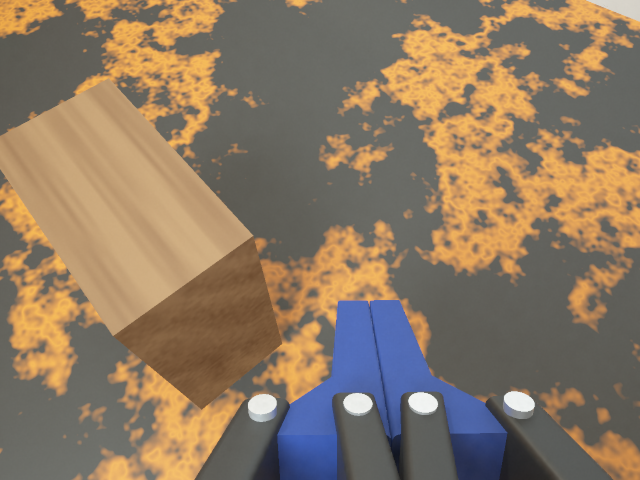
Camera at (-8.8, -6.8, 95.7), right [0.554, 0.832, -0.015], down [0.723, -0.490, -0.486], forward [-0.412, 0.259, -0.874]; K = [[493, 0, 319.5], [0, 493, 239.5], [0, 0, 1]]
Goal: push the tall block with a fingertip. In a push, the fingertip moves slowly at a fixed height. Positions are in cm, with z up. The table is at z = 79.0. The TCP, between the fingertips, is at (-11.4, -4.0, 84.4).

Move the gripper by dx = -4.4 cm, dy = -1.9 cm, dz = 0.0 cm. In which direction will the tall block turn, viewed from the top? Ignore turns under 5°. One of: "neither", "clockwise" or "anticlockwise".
anticlockwise

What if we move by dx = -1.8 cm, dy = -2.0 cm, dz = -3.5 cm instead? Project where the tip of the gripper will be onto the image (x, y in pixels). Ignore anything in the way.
(269, 359)

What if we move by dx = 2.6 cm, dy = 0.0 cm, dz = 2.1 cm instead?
(461, 411)

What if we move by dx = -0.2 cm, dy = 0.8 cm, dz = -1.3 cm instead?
(385, 328)

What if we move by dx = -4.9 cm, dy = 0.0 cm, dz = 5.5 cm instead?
(227, 16)

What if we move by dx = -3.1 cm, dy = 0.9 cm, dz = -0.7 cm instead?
(326, 234)

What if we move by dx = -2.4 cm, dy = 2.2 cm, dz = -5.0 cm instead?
(367, 292)
